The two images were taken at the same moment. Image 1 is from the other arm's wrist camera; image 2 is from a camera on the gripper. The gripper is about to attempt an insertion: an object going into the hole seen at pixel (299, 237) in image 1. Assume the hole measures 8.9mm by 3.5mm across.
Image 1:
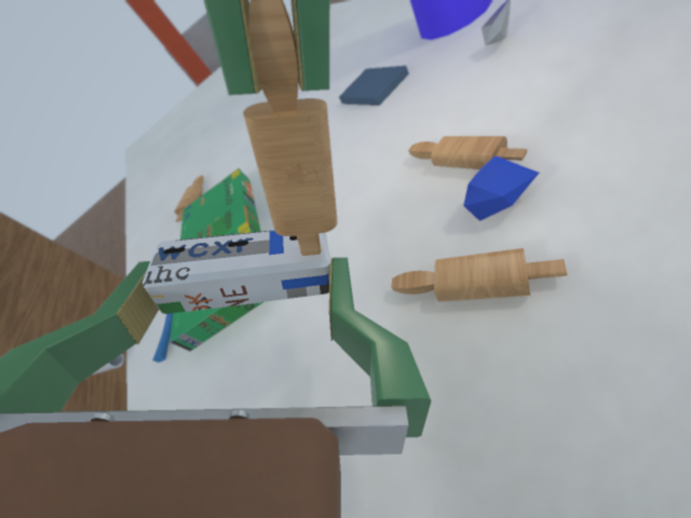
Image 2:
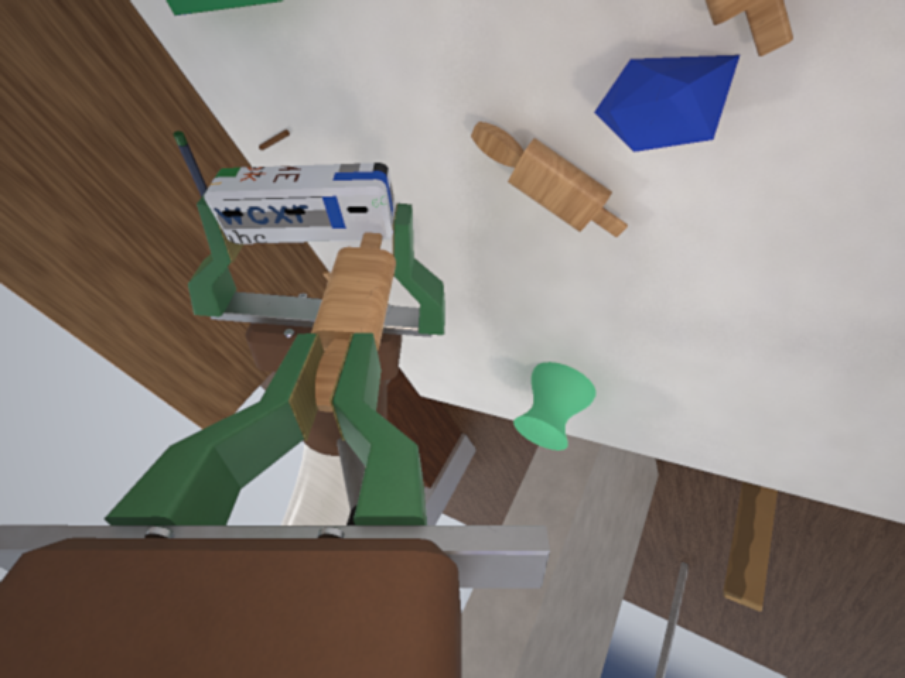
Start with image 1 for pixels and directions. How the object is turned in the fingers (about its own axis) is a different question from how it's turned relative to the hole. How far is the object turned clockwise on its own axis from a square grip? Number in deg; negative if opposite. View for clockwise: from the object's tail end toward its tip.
5
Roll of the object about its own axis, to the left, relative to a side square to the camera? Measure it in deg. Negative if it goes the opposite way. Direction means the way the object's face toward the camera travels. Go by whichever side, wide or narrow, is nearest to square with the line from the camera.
7
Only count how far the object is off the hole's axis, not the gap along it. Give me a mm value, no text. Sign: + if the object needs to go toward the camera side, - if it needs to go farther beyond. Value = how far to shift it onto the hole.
-12.3
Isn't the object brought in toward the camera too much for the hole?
Yes
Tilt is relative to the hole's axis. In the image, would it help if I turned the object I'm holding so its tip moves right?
No
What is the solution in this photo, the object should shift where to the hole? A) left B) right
A
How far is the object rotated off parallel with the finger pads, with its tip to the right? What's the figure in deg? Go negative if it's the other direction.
3
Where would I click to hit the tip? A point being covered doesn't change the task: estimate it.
[311, 252]
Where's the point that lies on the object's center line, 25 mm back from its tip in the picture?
[302, 202]
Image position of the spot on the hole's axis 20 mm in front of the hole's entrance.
[294, 198]
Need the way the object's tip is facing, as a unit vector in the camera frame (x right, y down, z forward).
[0.05, 0.71, 0.71]
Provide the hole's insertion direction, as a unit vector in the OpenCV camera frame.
[0.00, 0.72, 0.70]
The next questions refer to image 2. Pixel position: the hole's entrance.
[357, 209]
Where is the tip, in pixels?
[373, 235]
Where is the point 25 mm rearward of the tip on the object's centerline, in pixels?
[362, 276]
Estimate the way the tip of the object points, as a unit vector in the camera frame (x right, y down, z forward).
[0.06, -0.80, 0.60]
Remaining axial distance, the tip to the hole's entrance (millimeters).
1.5 mm
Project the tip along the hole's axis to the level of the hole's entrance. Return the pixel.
[373, 233]
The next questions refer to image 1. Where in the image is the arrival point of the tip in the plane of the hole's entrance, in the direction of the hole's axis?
[311, 255]
